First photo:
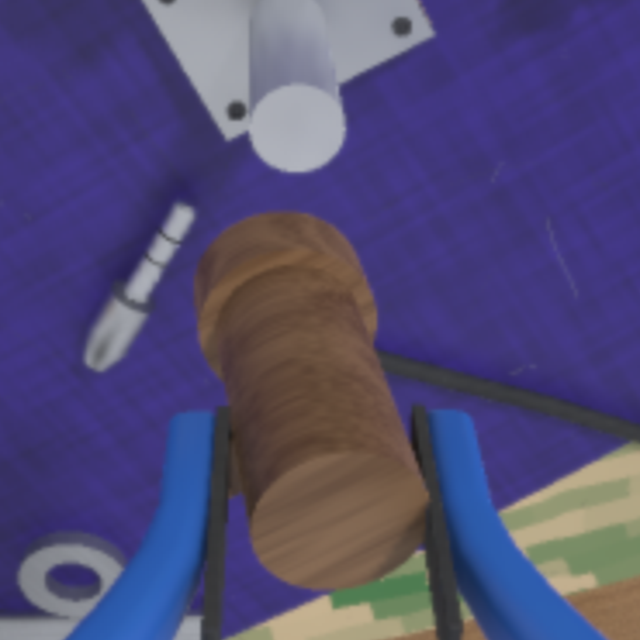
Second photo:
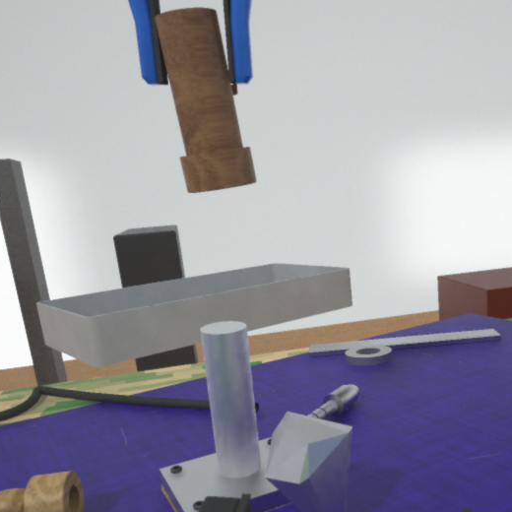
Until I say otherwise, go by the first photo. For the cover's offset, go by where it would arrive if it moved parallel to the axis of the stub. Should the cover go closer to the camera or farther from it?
Closer
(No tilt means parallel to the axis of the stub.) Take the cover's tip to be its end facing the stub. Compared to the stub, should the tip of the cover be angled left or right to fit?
Right.
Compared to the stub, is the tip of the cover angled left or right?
Left.
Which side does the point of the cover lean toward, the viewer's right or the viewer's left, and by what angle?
The viewer's left, 6°
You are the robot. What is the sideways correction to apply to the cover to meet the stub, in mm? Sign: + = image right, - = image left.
+4.8 mm
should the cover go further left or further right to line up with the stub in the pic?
further right
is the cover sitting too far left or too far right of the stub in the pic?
too far left
